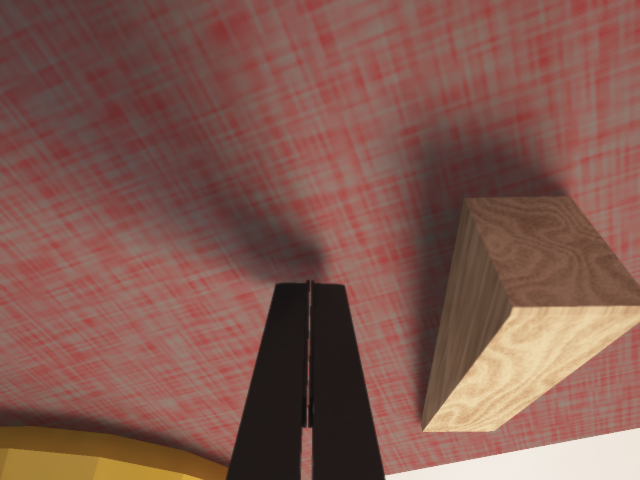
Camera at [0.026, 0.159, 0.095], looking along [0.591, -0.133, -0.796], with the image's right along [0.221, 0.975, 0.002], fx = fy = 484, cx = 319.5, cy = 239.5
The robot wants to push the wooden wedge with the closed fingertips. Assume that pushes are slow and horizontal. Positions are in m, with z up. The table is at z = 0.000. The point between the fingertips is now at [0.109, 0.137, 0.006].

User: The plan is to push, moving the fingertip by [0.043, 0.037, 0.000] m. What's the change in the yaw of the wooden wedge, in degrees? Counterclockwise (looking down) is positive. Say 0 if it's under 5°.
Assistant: 23

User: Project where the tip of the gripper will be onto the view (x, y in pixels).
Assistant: [465, 377]

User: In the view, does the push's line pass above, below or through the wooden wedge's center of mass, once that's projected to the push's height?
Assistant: Below it

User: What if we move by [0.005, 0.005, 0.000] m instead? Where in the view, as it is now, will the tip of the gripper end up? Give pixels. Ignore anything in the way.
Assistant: [332, 305]

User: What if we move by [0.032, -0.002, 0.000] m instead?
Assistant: [329, 373]

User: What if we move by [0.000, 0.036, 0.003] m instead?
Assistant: [456, 280]
